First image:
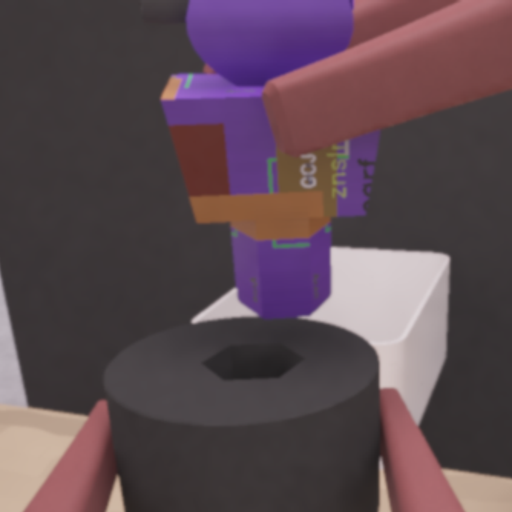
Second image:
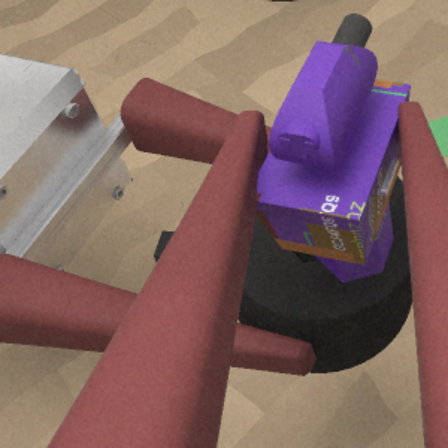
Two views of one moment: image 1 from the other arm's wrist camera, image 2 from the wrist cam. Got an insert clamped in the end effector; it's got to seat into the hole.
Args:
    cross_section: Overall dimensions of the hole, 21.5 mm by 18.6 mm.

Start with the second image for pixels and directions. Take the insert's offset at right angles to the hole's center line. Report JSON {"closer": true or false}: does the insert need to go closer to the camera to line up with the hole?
{"closer": false}

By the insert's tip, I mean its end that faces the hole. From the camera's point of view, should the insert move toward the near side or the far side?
Toward the far side.

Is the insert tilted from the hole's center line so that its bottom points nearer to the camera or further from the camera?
Nearer

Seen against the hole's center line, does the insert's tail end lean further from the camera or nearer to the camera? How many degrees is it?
Further, 3°

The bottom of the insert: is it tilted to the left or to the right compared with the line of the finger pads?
Right

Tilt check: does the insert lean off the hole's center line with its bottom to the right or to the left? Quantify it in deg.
Right, 6°

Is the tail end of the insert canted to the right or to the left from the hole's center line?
Left

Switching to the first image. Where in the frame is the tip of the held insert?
(285, 300)

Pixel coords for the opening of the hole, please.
(253, 360)

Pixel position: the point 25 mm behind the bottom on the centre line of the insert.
(279, 187)

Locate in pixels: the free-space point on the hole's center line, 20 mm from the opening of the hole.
(246, 266)

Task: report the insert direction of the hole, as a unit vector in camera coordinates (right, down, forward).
[0.02, 0.92, 0.40]

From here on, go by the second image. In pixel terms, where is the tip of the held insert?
(356, 250)

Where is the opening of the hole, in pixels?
(318, 230)

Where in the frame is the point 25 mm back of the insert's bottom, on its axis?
(344, 192)

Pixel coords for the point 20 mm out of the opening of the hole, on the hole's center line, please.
(316, 189)

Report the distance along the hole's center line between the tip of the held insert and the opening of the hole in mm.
8 mm

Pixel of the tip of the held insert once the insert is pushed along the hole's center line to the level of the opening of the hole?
(355, 265)

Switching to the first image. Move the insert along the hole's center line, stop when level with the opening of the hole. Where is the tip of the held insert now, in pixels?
(287, 335)

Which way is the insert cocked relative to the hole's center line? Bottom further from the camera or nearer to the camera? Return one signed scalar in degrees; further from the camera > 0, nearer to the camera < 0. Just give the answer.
7

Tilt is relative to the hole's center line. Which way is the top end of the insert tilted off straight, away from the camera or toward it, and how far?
Toward the camera, 7 degrees

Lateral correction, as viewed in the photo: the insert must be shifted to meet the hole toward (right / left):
Left
